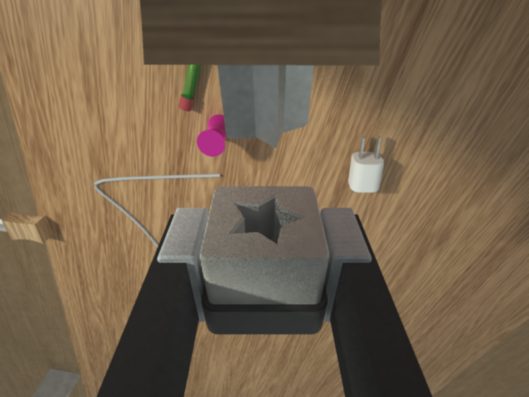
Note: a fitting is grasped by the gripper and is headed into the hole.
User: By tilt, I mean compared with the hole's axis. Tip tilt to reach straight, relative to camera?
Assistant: 8° toward the camera.
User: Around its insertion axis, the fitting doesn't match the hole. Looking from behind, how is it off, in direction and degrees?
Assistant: Clockwise by 3°
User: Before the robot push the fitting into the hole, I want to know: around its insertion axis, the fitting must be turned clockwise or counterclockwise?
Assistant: Counterclockwise
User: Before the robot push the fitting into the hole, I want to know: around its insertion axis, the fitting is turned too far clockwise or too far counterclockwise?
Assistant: Too far clockwise
